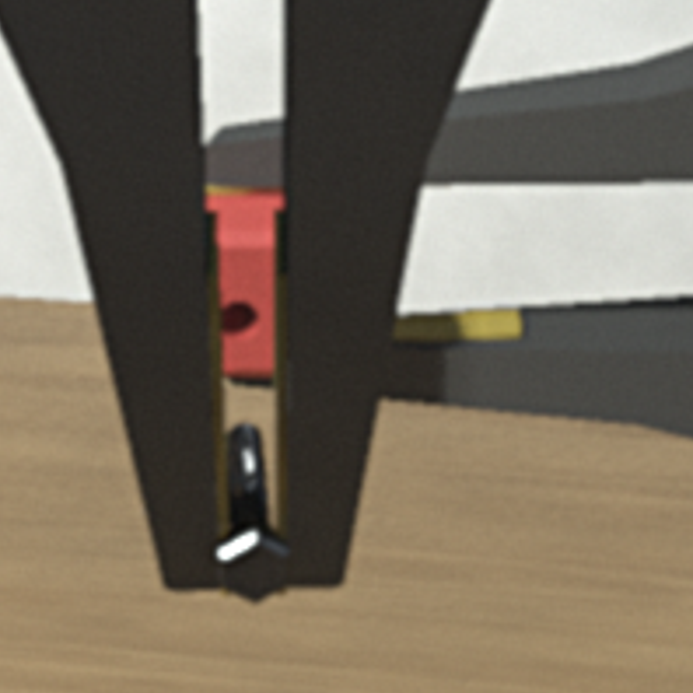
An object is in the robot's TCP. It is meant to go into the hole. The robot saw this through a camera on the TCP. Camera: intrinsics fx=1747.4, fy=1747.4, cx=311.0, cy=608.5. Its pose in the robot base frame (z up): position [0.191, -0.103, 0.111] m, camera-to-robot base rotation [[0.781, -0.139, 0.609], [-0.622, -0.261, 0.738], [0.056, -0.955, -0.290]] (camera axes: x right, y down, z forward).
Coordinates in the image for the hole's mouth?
[239, 319]
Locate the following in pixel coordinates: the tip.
[244, 438]
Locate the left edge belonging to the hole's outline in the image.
[218, 320]
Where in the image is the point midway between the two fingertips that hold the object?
[253, 564]
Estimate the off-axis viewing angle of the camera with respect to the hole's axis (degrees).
20
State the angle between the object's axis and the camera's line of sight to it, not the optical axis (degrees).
24
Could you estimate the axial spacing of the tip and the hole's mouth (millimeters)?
25.4
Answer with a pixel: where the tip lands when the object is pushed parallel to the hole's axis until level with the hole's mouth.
[239, 349]
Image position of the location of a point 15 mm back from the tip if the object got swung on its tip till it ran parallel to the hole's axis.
[246, 502]
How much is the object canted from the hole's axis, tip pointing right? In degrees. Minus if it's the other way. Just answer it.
-1
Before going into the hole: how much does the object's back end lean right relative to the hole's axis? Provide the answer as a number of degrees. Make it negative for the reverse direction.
1
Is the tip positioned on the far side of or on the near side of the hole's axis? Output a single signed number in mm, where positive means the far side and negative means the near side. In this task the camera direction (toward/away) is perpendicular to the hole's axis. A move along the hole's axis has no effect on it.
3.6
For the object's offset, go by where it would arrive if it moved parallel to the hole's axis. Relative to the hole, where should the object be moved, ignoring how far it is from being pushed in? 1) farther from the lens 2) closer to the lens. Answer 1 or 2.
2
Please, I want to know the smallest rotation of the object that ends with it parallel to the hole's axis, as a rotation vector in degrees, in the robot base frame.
[0, 0, -1]
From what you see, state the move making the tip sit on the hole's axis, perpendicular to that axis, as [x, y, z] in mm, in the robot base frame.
[-0.7, -0.5, 3.5]
